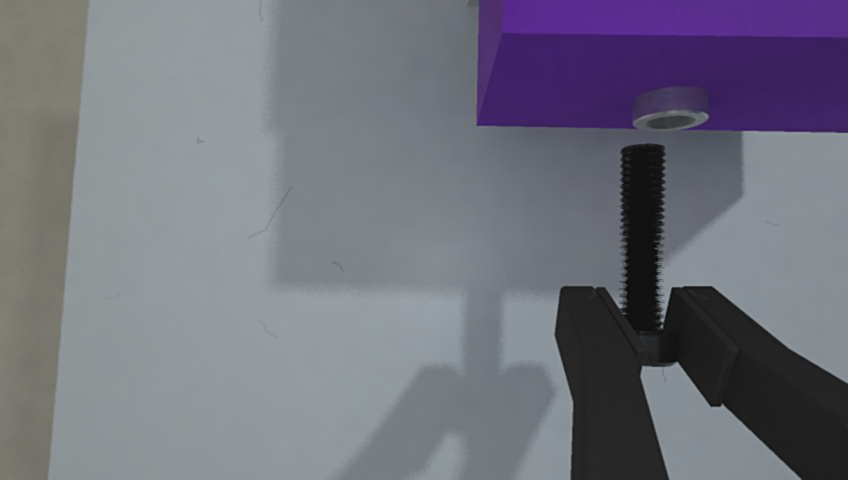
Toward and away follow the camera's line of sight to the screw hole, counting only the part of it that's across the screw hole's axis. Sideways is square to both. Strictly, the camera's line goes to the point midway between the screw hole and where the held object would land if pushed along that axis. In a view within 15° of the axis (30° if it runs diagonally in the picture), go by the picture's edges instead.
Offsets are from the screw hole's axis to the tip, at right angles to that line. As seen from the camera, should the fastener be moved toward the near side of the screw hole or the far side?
near

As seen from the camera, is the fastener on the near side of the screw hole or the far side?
far

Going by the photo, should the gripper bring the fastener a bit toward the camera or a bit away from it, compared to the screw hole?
A bit toward the camera, 2.7 mm.

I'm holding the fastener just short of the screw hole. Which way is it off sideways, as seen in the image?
Left.

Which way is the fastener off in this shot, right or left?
It's off to the left.
